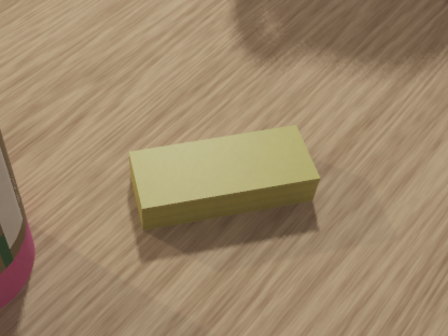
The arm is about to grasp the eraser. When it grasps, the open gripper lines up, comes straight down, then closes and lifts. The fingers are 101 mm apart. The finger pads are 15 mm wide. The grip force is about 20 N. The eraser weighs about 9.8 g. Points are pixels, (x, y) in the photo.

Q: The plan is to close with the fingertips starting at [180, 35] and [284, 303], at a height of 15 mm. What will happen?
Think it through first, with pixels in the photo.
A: Way in: clear.
Between the pads: nothing. They close 4 mm short of it.
Answer: The fingers miss it, and close on air.
